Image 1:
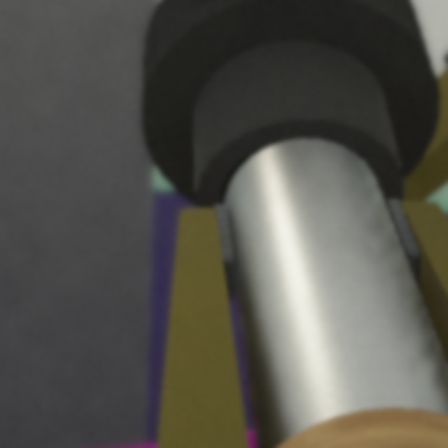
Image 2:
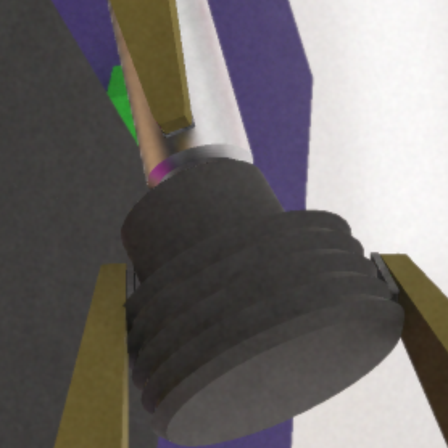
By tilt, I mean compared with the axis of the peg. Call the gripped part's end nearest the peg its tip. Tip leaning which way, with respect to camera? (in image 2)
Away from the camera.

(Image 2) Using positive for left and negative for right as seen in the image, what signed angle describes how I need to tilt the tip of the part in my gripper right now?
-12°

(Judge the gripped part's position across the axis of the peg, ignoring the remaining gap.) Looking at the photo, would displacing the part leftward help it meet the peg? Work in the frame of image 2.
No

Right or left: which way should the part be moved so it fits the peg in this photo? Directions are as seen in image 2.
right

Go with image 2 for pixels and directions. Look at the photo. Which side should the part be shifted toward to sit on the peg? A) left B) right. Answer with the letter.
B
